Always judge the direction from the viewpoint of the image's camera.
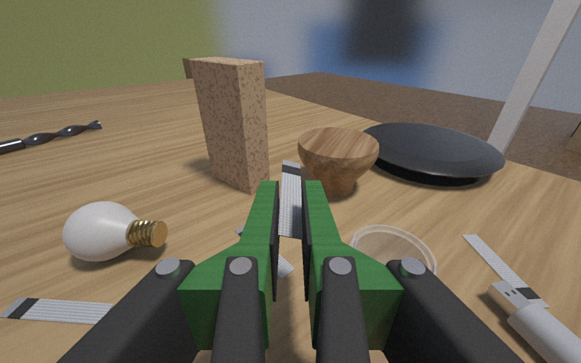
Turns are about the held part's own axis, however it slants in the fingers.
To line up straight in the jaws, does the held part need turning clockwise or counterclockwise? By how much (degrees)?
counterclockwise, 16°
